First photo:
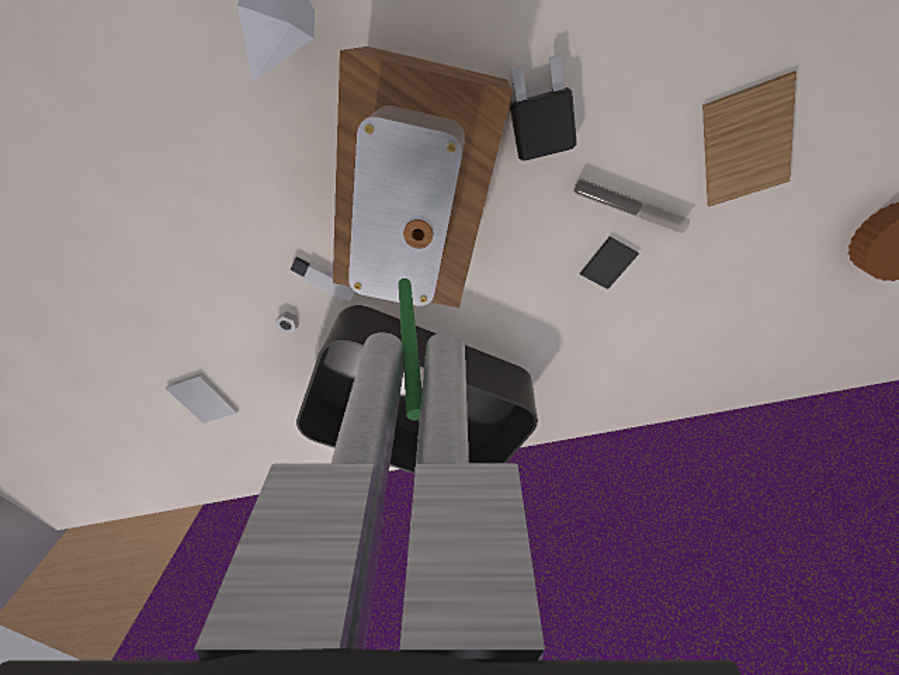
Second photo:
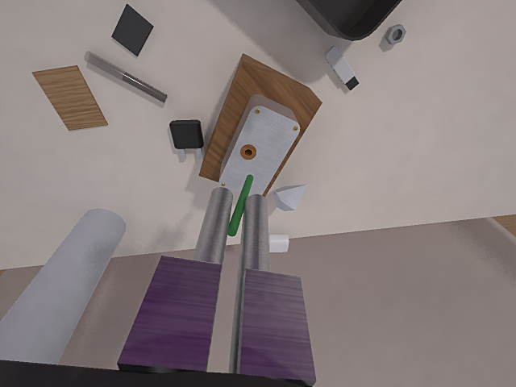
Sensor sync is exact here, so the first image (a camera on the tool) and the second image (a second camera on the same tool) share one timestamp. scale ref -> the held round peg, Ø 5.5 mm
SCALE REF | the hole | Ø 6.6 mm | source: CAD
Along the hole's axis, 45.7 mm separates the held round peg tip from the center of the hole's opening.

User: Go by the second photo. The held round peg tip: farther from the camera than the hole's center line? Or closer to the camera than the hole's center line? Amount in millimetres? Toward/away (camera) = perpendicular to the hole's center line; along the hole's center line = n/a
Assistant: 2.4 mm closer

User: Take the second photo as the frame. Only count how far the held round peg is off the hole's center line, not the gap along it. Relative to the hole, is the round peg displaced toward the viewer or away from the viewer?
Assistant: Toward the viewer

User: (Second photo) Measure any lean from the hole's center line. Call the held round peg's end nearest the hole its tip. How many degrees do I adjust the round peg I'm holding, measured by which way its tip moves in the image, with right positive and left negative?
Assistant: -9°

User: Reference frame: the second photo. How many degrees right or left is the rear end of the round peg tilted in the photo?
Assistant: 9° left.

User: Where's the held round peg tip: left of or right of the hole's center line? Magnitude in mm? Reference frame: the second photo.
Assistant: 0.7 mm right

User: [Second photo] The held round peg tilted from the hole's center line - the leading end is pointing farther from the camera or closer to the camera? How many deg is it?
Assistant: 9 degrees farther

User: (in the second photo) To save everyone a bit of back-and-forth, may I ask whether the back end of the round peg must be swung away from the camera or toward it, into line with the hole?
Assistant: Away
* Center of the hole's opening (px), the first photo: [418, 235]
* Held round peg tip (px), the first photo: [404, 283]
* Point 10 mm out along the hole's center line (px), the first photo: [415, 243]
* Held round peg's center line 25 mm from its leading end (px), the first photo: [407, 321]
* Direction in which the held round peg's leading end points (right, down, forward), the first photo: [-0.14, -0.66, 0.74]
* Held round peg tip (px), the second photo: [250, 177]
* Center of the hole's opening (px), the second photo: [248, 152]
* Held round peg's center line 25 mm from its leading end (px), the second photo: [244, 193]
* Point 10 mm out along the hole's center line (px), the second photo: [248, 157]
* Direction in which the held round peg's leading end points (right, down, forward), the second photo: [0.10, -0.45, 0.89]
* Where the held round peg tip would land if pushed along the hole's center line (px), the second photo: [249, 150]
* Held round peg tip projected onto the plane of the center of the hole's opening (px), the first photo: [418, 239]
